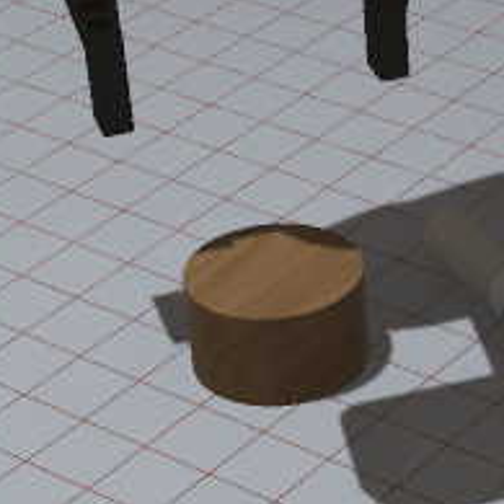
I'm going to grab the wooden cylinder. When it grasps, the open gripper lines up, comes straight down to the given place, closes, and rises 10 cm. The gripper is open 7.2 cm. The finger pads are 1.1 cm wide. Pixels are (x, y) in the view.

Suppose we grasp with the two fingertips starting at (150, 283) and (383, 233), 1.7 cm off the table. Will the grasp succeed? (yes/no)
no
